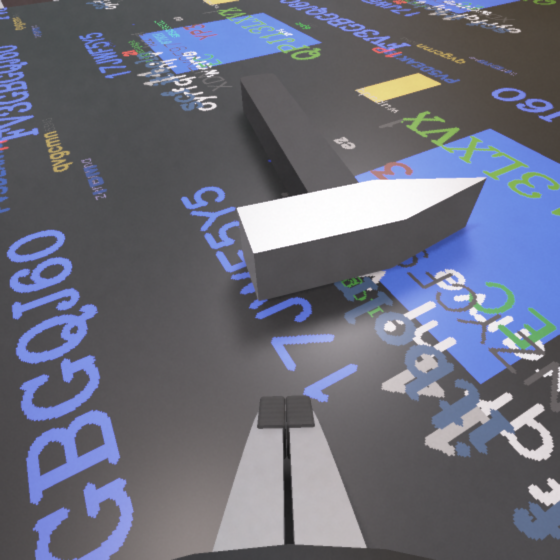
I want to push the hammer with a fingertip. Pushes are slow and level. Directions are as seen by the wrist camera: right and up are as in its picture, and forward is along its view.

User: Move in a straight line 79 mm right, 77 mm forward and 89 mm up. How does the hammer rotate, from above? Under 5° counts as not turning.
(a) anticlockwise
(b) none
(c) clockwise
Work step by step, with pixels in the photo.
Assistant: The push goes from (285, 412) to (442, 178).
In the photo, it goes mostly up.
The center of mass is at (339, 222).
The push's line passes right of the center of mass.
Pushing up, right of the center of mass, turns it counterclockwise.
Answer: a

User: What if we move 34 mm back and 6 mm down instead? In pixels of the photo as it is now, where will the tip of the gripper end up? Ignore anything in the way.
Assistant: (288, 499)

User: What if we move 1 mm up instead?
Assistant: (285, 409)

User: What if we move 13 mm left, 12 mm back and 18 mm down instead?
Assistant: (235, 499)
